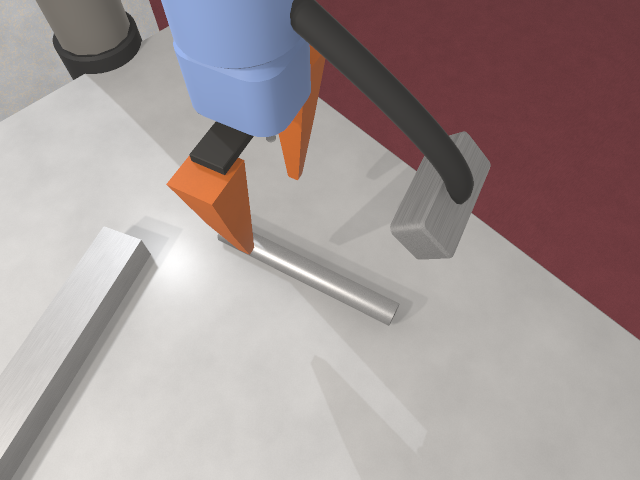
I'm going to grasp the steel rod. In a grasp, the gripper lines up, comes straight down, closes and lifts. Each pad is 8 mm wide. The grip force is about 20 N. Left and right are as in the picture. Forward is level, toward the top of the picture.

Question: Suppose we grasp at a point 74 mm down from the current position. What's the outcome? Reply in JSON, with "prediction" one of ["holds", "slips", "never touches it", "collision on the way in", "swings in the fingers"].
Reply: {"prediction": "holds"}
